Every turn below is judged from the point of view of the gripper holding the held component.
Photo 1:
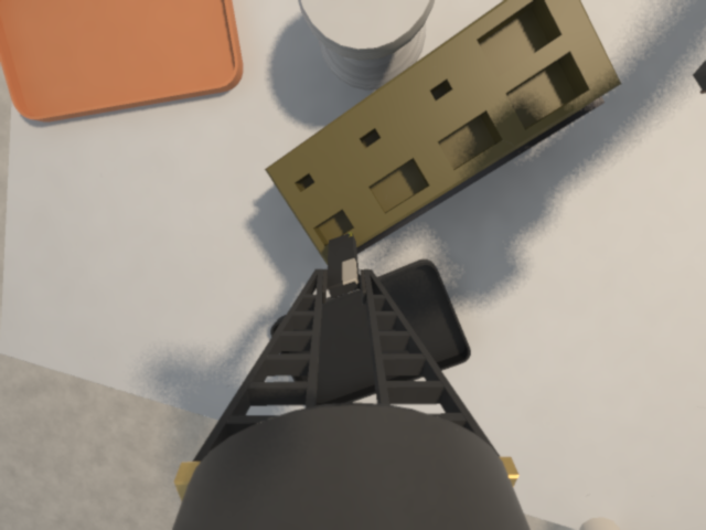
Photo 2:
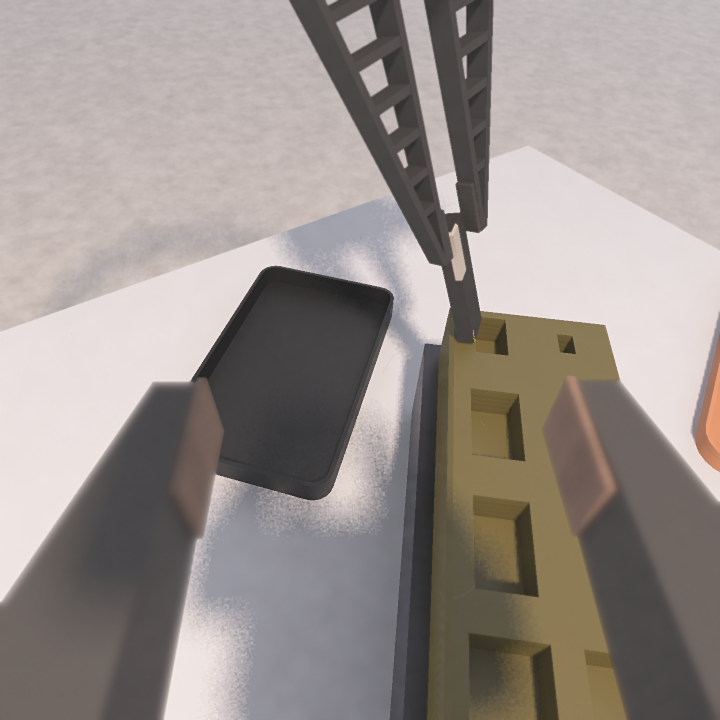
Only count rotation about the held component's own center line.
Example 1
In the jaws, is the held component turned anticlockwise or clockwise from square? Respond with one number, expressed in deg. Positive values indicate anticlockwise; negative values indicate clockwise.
21.8
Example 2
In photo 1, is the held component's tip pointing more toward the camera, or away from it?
away
